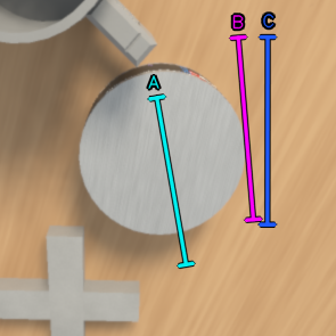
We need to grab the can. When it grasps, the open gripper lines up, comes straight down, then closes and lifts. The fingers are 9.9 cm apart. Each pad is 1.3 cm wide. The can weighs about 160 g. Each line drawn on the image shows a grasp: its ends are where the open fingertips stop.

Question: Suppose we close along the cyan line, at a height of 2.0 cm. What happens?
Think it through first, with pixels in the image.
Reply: Open fingertips: (156, 97) and (186, 264)
Way in: a finger hits the can at (169, 90).
Answer: A finger hits the can on the way in.
